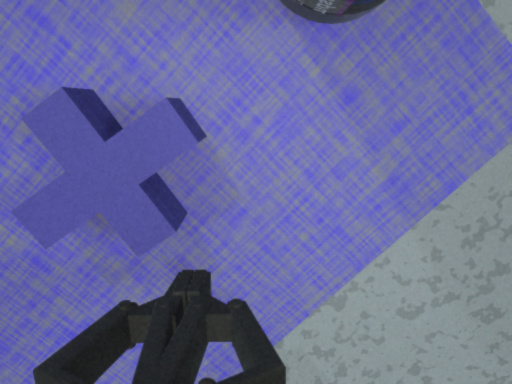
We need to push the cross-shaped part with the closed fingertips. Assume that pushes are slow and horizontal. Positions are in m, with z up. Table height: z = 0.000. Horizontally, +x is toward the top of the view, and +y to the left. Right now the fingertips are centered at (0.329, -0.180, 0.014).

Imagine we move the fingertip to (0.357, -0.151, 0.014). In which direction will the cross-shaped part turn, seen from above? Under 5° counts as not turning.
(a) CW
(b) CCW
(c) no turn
a

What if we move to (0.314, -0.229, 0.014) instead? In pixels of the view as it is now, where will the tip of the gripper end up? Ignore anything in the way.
(295, 310)

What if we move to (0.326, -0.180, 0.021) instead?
(192, 297)
